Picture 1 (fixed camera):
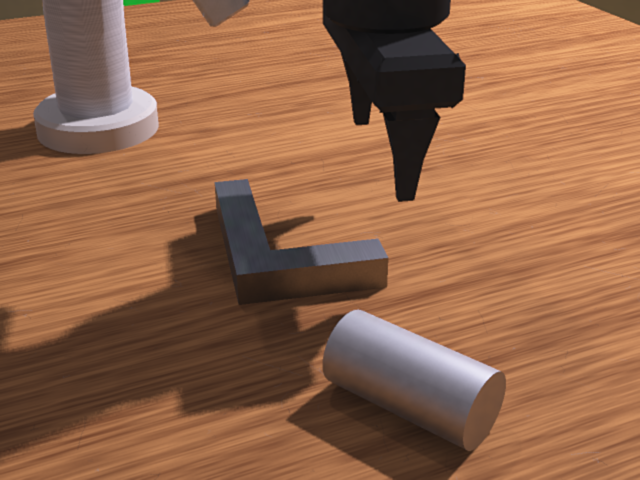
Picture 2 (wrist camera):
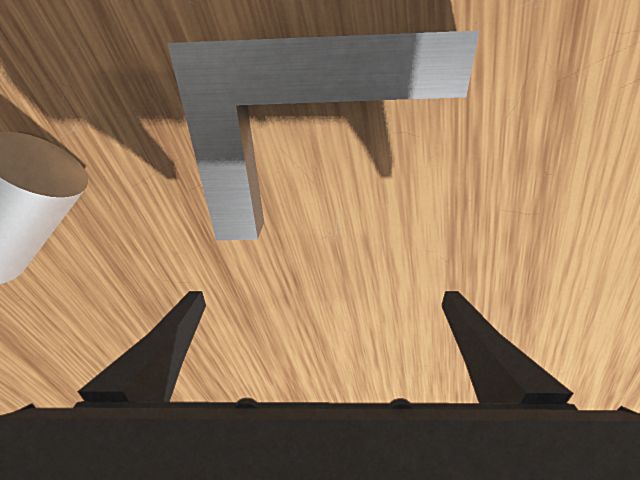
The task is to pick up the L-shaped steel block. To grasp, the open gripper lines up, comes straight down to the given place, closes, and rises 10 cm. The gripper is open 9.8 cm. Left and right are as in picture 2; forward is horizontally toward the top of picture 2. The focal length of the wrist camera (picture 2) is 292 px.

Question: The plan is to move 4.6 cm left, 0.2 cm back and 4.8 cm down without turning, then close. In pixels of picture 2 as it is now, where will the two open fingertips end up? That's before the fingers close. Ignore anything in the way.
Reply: (152, 241) and (328, 241)

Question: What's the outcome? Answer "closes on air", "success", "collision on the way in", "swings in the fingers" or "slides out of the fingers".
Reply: closes on air

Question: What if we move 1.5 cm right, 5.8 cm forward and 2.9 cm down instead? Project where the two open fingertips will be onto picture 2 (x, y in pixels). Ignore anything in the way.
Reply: (239, 138) and (487, 137)

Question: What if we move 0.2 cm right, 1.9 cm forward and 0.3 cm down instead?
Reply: (202, 255) and (455, 255)

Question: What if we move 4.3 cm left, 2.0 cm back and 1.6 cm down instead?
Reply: (137, 307) and (335, 307)

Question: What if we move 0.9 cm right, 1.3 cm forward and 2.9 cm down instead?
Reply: (239, 236) and (446, 235)
